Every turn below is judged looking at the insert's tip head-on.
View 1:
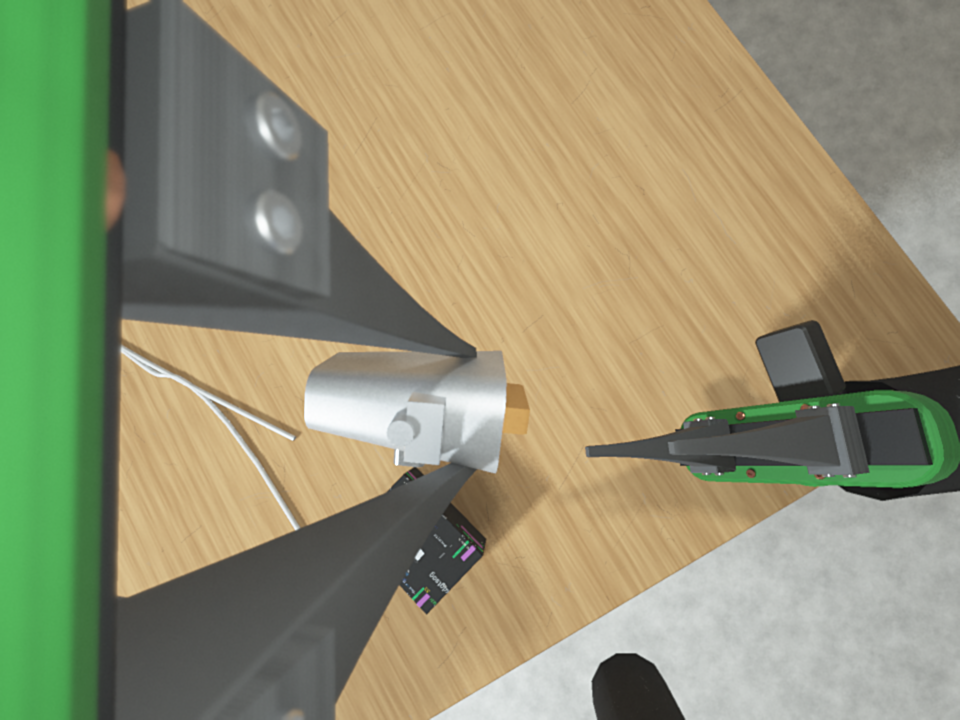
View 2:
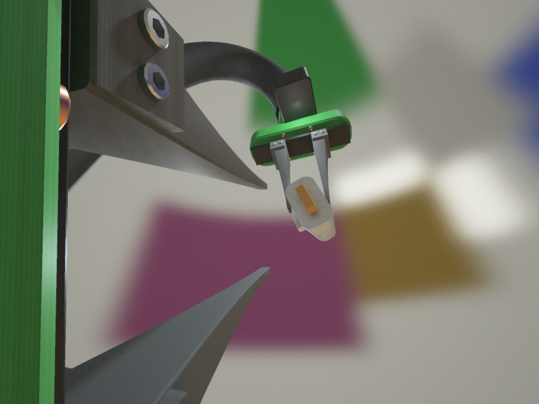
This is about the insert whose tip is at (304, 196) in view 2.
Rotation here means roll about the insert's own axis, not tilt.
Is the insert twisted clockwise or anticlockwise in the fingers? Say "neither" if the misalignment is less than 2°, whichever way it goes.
Anticlockwise
